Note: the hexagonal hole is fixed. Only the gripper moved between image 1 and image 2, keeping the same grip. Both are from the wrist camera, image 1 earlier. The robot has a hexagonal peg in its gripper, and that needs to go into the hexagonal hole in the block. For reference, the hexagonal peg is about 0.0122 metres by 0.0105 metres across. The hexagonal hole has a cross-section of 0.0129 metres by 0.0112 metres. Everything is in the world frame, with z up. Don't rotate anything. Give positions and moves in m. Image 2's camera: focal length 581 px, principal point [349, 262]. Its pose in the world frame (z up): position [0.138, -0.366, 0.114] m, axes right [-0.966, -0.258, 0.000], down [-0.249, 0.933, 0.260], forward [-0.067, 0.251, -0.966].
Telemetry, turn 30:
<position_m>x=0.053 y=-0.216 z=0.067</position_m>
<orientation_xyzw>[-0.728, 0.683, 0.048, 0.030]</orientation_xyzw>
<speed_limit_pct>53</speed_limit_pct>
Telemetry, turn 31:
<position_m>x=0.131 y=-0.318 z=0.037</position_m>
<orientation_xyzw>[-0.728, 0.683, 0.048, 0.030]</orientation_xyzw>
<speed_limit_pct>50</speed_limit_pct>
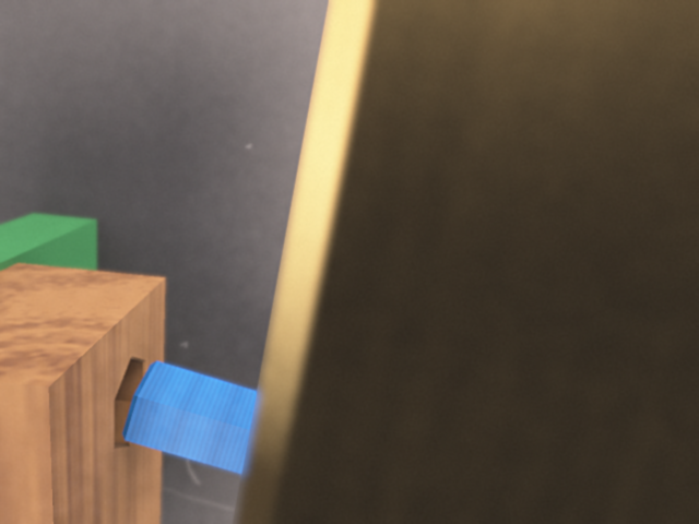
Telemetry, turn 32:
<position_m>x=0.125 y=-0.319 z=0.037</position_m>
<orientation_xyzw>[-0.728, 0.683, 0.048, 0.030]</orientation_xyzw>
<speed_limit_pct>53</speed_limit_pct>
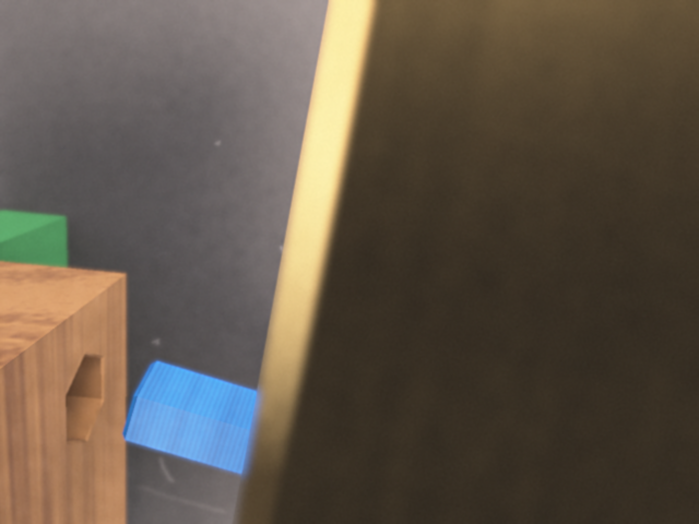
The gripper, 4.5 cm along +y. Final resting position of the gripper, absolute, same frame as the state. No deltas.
x=0.125 y=-0.274 z=0.037
